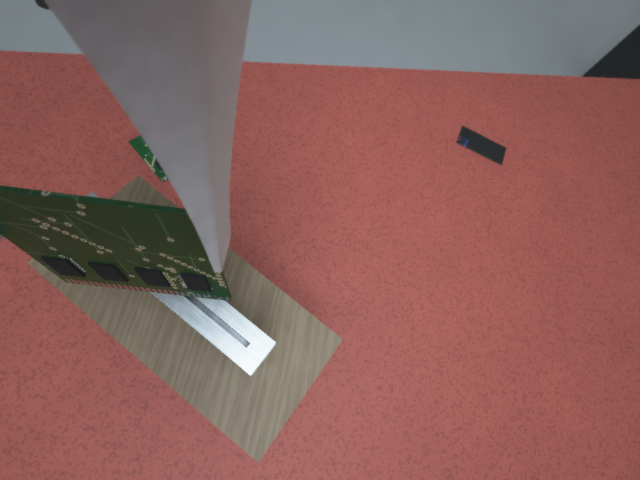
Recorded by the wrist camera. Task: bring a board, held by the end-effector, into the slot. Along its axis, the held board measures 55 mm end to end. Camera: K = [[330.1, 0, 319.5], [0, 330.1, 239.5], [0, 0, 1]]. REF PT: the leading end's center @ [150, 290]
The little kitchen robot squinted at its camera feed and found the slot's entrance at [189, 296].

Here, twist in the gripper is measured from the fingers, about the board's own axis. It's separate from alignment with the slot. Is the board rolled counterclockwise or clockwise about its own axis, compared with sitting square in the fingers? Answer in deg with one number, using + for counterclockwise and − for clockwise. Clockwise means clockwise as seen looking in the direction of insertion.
0
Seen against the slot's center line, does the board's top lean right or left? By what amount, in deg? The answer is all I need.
4° left
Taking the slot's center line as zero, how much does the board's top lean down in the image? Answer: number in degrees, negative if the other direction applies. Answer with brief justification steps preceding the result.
Leading end at [150, 290]
50 mm back along its center line: [80, 209]
If it were straight, that would be at [85, 243]
The difference has a component of 35.2 px up in the image
At about 4.1 px/mm, that's 35.2 / 4.1 = 8.6 mm
Its top leans asin(8.6 / 50) = 10° that way, so its leading end points down in the image
Final answer: -10
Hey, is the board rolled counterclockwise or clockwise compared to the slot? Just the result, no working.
Counterclockwise
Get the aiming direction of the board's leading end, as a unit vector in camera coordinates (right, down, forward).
[-0.11, 0.51, 0.85]
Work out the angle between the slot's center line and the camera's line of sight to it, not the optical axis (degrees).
16
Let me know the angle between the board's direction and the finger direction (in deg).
0
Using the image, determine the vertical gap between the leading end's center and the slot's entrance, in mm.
5.6
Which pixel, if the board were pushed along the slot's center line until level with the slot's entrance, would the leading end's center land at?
[154, 293]
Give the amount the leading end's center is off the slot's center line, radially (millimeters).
12.7
